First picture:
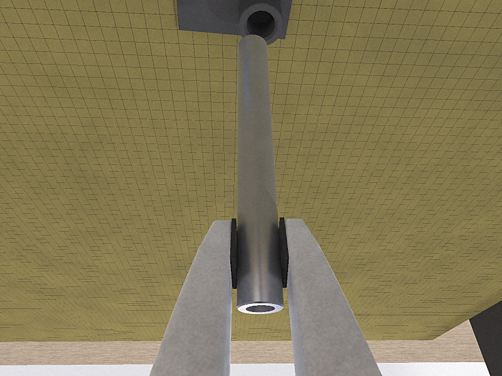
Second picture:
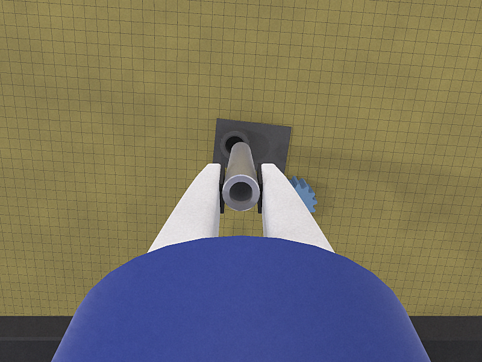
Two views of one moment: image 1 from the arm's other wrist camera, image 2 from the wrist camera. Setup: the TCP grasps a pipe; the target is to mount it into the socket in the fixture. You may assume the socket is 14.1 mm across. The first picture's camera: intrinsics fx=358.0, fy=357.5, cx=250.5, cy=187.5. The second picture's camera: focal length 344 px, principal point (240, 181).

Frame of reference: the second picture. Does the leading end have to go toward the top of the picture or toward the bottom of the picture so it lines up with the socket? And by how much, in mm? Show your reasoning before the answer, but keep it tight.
Leading end at (240, 151), socket at (234, 146)
Gap along the axis ≈ 18.8 mm
Pushed straight in, it lands at (240, 146)
Its miss has a component of 0.3 px toward the bottom of the picture
Scale that way ≈ 1.34 px/mm
Offset = 0.3 / 1.34 = 0.2 mm
Answer: up, 0.2 mm
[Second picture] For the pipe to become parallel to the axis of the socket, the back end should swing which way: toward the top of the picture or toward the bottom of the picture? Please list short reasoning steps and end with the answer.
Leading end at (240, 151)
50 mm back along its center line: (240, 163)
If it were straight, that would be at (240, 171)
The difference has a component of 7.9 px toward the top of the picture
At about 1.79 px/mm, that's 7.9 / 1.79 = 4.4 mm
Its back end leans asin(4.4 / 50) = 5° that way, so its leading end points toward the bottom of the picture
Answer: down
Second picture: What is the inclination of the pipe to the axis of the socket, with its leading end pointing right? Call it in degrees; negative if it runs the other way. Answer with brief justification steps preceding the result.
Leading end at (240, 151)
50 mm back along its center line: (240, 163)
If it were straight, that would be at (240, 171)
The difference has a component of 0.0 px right
At about 1.85 px/mm, that's 0.0 / 1.85 = 0.0 mm
Its back end leans asin(0.0 / 50) = 0° that way
Answer: 0
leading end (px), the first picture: (252, 47)
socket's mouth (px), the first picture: (260, 26)
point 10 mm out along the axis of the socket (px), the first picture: (261, 37)
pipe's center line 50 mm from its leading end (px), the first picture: (255, 131)
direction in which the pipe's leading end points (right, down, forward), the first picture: [-0.02, -0.85, 0.53]
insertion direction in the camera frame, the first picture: [-0.02, -0.80, 0.60]
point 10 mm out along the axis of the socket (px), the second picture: (234, 148)
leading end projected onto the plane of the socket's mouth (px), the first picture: (251, 25)
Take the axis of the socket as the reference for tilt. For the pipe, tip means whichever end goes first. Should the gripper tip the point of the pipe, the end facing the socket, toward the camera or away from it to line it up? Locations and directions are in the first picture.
Away from it
